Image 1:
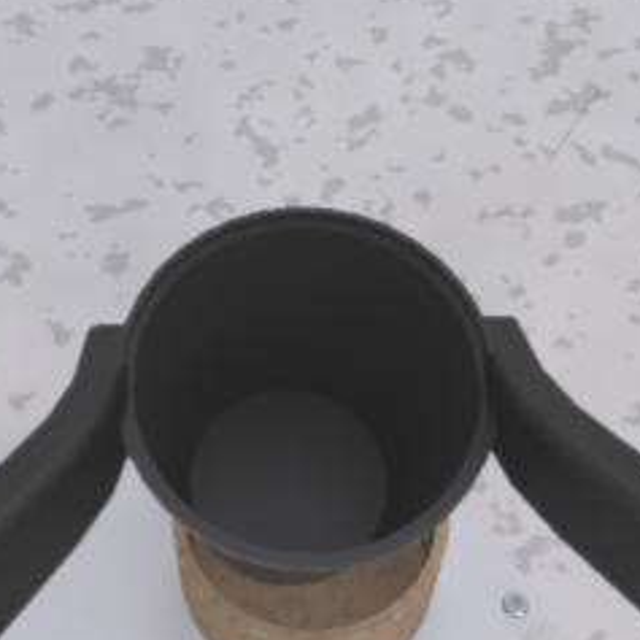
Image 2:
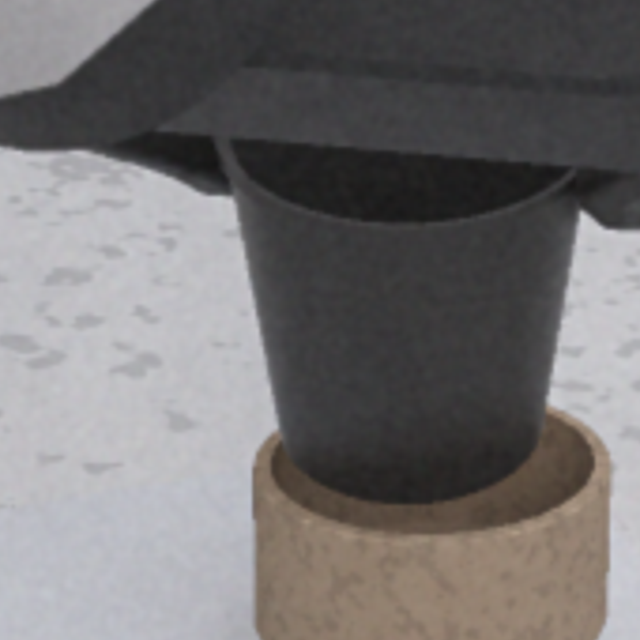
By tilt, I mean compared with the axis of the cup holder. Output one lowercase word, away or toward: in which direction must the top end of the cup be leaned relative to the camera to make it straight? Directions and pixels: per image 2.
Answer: away
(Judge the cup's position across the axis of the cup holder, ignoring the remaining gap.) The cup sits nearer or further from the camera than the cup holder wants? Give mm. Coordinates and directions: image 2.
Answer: Further, 4 mm.
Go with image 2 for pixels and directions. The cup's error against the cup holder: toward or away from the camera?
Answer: Away
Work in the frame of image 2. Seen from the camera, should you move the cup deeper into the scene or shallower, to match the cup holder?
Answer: Shallower
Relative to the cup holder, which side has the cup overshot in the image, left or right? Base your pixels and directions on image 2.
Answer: Left
